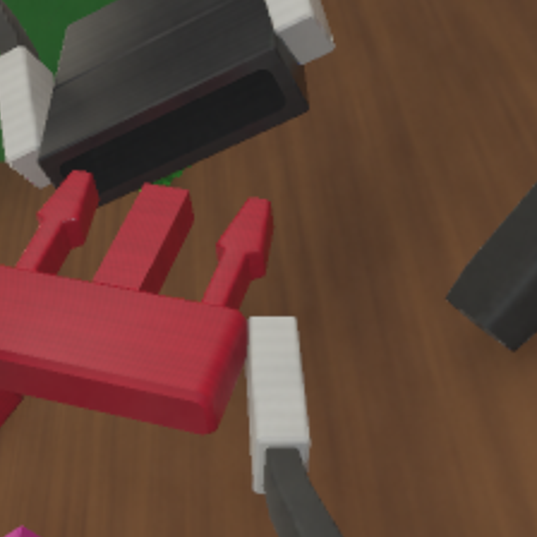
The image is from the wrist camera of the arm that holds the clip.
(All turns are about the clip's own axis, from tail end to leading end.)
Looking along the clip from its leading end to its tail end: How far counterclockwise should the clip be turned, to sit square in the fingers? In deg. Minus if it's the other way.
+8.9

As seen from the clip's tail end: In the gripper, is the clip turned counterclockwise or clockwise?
counterclockwise

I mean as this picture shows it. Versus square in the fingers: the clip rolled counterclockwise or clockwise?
counterclockwise
